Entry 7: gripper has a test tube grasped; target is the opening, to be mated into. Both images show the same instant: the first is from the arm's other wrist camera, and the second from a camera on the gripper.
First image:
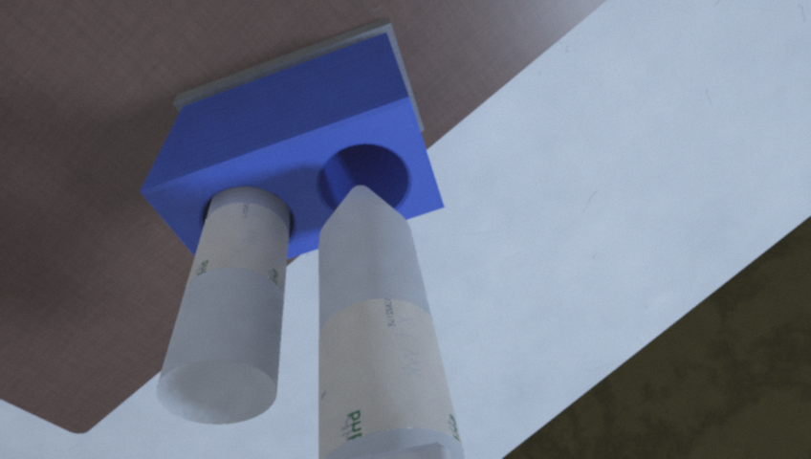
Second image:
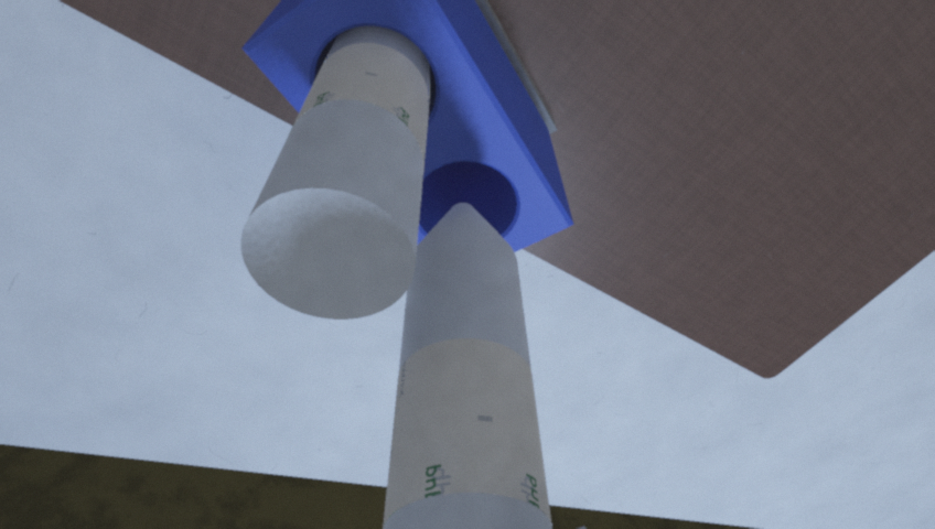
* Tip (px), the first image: x=360, y=193
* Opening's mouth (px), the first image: x=364, y=185
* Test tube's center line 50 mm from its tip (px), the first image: x=373, y=302
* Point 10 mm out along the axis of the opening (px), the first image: x=366, y=201
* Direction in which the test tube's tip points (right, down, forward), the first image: [-0.14, -0.63, 0.77]
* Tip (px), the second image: x=462, y=212
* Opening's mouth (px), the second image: x=465, y=208
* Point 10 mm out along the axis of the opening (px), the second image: x=465, y=228
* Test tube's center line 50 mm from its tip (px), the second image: x=464, y=340
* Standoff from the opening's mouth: 4.4 mm
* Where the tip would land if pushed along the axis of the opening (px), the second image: x=462, y=204
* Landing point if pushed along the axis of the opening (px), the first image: x=359, y=186

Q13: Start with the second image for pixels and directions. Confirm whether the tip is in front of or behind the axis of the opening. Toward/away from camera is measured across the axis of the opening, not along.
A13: In front

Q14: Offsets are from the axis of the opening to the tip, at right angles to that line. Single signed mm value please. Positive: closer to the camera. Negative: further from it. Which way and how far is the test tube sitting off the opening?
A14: 1.7

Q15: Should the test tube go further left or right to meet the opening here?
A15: right
